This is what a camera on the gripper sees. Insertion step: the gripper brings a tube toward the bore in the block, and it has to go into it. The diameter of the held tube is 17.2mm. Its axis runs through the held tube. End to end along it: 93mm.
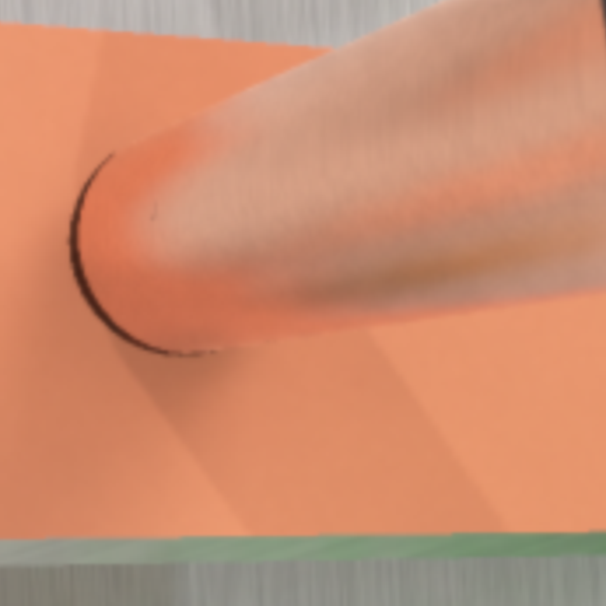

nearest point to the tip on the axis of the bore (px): [186, 243]
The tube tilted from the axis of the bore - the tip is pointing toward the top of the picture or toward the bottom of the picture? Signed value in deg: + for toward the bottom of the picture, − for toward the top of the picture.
3.0
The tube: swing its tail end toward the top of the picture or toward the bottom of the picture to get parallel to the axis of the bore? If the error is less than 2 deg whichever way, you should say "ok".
down
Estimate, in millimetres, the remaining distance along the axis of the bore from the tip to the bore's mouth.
Hard to tell when looking along the axis: roughly 0 to 6 mm. A look from the side would settle it.
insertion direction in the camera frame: [-0.31, -0.02, 0.95]
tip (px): [185, 241]
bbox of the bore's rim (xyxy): [69, 133, 288, 355]
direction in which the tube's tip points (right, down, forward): [-0.49, 0.03, 0.87]
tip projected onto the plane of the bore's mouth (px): [180, 243]
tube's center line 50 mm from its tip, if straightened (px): [389, 176]
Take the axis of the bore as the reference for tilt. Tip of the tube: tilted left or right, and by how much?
Left by 10.9°
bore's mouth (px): [181, 244]
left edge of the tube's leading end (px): [78, 236]
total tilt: 11.3 deg
